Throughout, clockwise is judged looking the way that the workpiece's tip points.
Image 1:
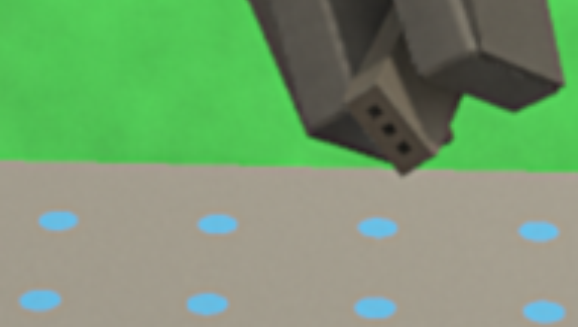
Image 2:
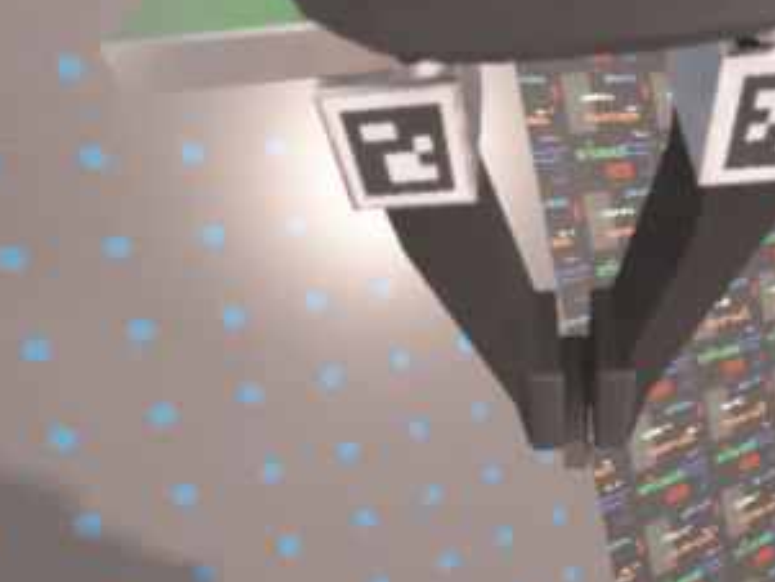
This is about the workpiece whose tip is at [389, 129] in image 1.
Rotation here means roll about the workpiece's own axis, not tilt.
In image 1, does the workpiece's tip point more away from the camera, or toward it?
toward
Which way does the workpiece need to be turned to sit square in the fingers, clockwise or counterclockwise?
counterclockwise
